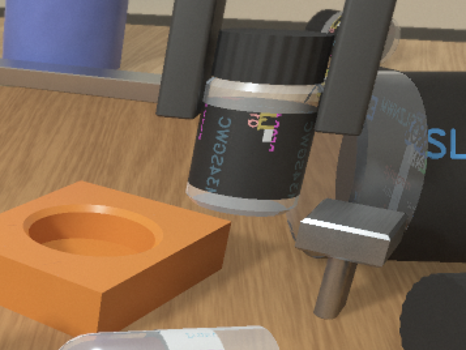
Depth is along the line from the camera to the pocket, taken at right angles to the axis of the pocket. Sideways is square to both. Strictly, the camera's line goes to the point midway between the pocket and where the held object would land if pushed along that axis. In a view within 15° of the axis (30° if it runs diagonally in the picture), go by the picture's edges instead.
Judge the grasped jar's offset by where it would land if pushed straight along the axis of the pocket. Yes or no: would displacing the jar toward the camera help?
No

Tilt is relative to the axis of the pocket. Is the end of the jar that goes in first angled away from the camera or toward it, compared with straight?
toward

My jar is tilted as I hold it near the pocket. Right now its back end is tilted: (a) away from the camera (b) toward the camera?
a

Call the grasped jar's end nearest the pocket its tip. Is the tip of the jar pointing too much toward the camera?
Yes

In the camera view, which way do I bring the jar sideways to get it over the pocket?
To the left
